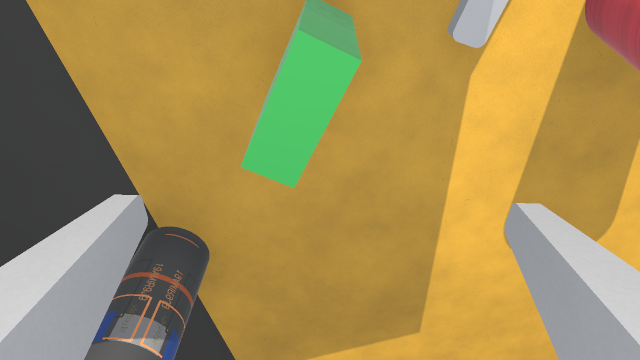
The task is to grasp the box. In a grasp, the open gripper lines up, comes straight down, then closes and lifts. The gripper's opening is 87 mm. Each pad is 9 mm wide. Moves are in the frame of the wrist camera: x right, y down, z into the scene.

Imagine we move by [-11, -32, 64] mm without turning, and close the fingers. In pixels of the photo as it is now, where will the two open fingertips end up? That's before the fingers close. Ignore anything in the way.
[187, 117] and [403, 121]

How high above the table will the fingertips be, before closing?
84 mm

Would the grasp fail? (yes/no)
yes
